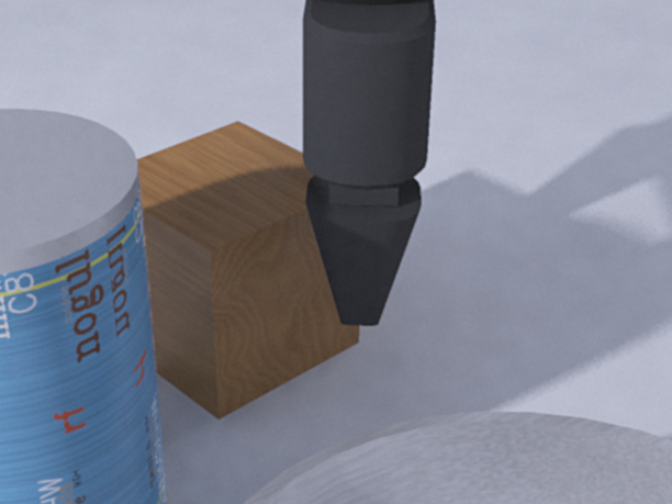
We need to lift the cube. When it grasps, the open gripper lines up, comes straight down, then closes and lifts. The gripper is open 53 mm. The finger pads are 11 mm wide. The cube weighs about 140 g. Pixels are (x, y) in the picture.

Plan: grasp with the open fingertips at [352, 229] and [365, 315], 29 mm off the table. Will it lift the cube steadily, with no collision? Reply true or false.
false
